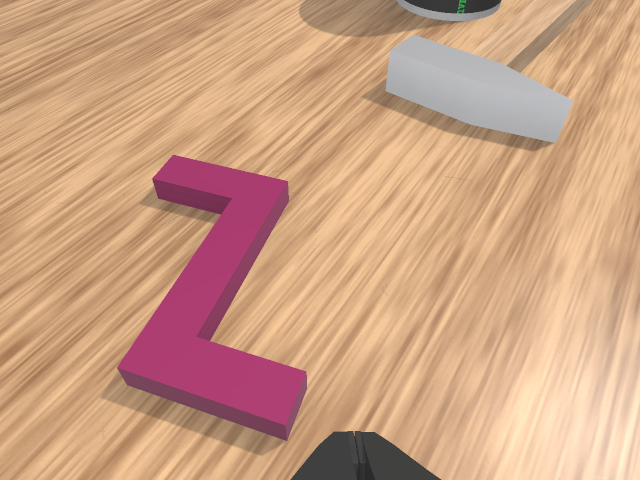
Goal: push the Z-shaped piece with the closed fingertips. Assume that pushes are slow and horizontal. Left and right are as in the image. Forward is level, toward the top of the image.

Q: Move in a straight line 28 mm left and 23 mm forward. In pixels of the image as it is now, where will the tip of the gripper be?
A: [255, 372]

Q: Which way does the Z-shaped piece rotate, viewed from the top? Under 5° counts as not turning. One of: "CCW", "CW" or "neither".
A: CW

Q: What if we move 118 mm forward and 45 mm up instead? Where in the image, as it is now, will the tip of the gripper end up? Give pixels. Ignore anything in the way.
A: [345, 75]

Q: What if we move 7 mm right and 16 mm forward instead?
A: [375, 396]

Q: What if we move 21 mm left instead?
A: [275, 450]

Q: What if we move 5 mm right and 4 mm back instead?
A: [371, 466]

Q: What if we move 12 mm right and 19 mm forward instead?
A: [390, 384]

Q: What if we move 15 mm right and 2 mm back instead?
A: [410, 458]
